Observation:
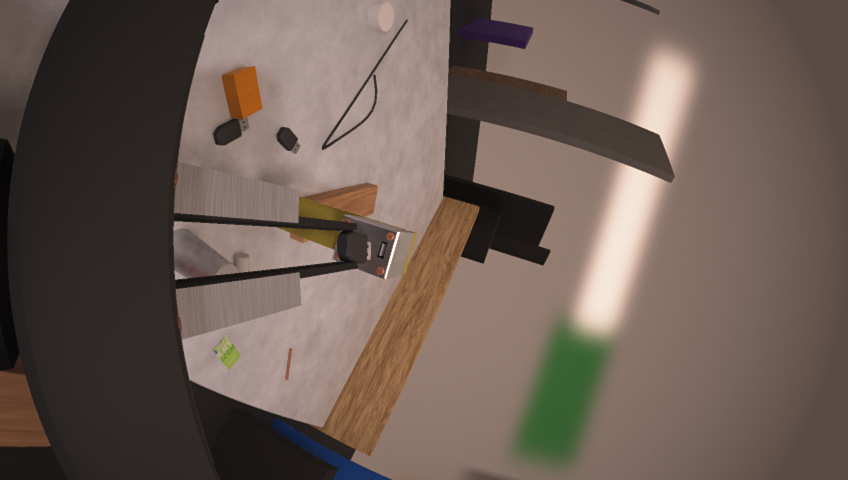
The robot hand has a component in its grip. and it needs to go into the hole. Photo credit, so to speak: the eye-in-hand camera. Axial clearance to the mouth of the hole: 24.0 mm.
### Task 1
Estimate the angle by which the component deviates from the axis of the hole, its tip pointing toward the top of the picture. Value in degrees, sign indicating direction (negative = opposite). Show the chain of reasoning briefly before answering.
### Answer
Tip at (367, 251)
30 mm back along its center line: (348, 245)
If it were straight, that would be at (346, 252)
The difference has a component of 6.7 px toward the top of the picture
At about 1.7 px/mm, that's 6.7 / 1.7 = 3.9 mm
Its rear end leans asin(3.9 / 30) = 7° that way, so its tip points toward the bottom of the picture
Final answer: -7
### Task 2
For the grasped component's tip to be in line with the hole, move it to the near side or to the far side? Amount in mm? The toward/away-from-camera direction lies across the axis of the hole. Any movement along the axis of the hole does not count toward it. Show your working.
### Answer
Tip at (367, 251), hole at (382, 250)
Gap along the axis ≈ 24.0 mm
Pushed straight in, it lands at (381, 250)
Its miss has a component of 1.1 px to the far side
Scale that way ≈ 1.23 px/mm
Offset = 1.1 / 1.23 = 0.9 mm
Final answer: near side, 0.9 mm
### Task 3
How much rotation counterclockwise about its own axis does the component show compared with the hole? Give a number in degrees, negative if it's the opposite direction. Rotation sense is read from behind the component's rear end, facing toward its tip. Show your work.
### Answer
Across its tip, its midline runs from (367, 260) to (368, 242)
Matched to the hole, that would run from (365, 259) to (370, 242)
So it's rolled about 18° counterclockwise
Final answer: +18
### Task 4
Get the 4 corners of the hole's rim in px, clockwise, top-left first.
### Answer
(381, 240), (387, 242), (383, 259), (377, 256)
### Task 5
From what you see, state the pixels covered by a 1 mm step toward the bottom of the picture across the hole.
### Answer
1.3
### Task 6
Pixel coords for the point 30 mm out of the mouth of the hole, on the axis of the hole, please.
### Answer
(365, 251)
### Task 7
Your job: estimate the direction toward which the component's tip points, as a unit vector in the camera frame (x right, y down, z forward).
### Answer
[0.22, 0.14, 0.97]
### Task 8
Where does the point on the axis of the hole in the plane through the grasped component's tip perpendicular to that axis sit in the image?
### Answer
(369, 250)
